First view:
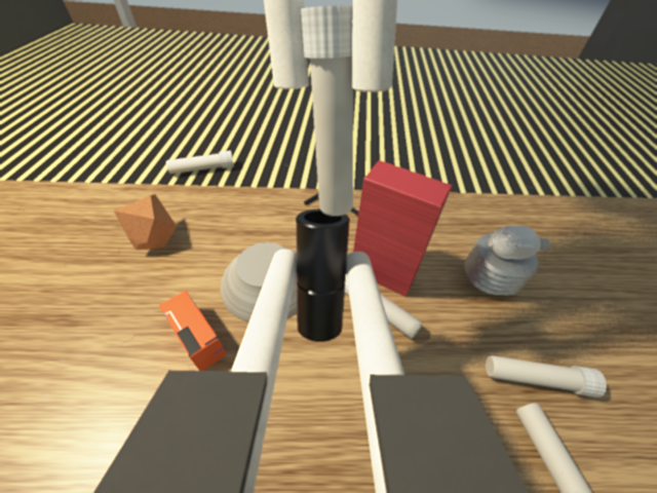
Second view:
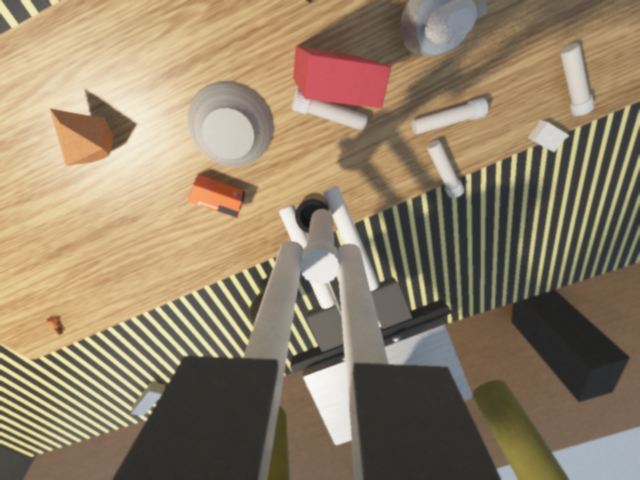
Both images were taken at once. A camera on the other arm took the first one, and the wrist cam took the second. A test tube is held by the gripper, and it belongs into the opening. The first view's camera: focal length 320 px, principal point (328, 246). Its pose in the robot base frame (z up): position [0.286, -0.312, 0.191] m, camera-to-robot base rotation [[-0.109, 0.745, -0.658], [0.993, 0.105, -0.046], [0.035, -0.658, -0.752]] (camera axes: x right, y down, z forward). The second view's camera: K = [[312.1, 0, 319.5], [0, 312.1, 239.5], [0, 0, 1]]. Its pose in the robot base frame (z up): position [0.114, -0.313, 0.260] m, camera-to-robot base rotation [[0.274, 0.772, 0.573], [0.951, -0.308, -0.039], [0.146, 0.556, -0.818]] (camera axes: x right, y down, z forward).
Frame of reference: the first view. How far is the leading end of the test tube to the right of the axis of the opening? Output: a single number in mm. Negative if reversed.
4.6
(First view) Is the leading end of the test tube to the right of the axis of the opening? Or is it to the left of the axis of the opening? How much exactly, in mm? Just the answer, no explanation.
4.6 mm right
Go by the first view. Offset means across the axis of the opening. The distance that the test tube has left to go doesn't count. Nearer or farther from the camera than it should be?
nearer
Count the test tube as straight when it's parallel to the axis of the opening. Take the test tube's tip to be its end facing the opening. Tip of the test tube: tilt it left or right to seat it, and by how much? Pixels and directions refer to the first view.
Left by 4°
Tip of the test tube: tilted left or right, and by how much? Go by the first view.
Right by 4°
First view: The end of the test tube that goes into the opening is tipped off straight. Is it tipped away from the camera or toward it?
away
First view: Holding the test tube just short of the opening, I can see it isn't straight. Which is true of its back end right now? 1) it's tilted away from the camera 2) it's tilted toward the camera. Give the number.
2
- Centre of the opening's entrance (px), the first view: (322, 217)
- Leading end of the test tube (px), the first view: (336, 208)
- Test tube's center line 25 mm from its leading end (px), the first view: (334, 135)
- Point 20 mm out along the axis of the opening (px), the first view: (324, 160)
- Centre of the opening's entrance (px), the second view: (312, 216)
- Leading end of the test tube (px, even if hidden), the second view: (321, 218)
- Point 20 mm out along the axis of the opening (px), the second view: (311, 222)
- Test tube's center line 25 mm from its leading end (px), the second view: (321, 236)
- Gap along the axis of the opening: 4.3 mm
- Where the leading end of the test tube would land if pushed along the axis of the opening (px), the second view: (322, 217)
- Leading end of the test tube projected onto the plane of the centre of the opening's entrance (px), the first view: (335, 219)
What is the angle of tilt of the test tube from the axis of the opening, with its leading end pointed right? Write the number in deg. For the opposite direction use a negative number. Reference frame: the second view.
1
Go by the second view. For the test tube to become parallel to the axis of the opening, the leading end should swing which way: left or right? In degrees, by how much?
1° left
